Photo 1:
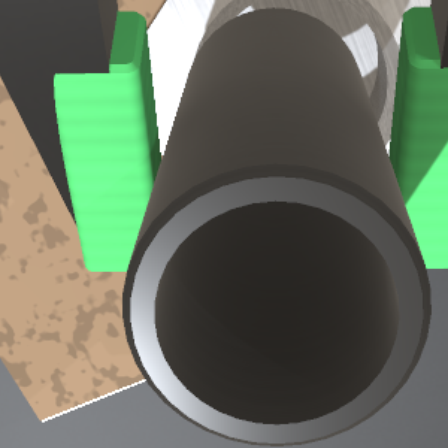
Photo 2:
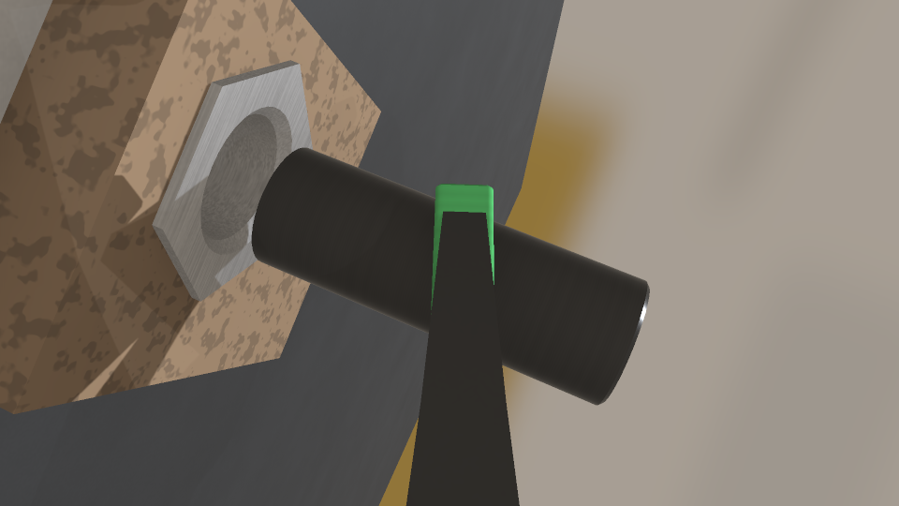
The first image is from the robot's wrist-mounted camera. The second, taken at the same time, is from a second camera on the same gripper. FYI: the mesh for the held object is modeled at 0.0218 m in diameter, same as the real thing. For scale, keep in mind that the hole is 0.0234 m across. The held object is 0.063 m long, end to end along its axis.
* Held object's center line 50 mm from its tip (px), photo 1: [275, 253]
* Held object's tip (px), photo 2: [286, 205]
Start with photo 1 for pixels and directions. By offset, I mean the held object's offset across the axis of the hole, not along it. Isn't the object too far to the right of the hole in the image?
No
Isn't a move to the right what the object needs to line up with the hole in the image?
Yes
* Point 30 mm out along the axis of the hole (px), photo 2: [405, 245]
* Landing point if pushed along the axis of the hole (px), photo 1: [274, 89]
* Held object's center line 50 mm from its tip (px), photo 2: [551, 314]
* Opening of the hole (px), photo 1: [297, 91]
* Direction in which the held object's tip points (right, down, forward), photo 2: [-0.92, -0.37, 0.15]
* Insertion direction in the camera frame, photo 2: [-0.92, -0.37, 0.15]
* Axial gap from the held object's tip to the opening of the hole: 6.8 mm
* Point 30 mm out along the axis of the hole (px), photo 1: [303, 159]
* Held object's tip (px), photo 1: [274, 102]
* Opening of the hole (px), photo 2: [250, 182]
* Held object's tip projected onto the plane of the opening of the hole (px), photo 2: [253, 192]
